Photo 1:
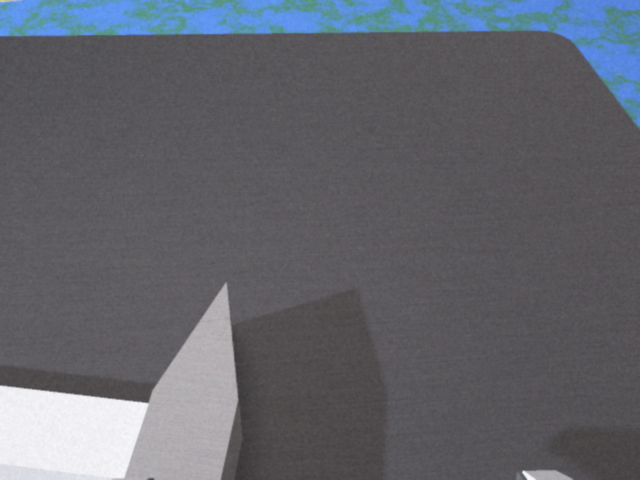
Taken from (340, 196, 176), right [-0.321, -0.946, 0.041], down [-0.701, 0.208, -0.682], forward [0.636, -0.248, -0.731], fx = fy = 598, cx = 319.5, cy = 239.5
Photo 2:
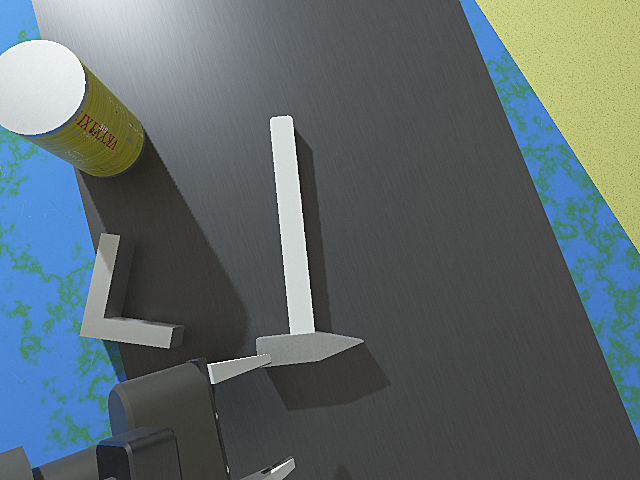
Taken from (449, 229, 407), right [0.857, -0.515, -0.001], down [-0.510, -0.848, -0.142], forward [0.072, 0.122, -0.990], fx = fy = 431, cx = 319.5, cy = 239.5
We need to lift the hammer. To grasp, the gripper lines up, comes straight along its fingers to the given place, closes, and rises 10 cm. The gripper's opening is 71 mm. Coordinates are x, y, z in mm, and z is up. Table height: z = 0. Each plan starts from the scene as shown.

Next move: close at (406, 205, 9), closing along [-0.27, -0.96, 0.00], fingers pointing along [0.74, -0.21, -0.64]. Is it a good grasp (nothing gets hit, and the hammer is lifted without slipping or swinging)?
Yes.

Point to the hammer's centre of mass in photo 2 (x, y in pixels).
(299, 330)

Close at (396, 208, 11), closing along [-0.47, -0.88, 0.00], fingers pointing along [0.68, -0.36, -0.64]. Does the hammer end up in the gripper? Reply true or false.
true

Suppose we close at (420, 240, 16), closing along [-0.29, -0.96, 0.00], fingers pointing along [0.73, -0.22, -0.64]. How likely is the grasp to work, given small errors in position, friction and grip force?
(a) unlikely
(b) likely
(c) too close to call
a

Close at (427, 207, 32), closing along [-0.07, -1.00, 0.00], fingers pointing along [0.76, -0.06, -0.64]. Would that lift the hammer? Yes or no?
No
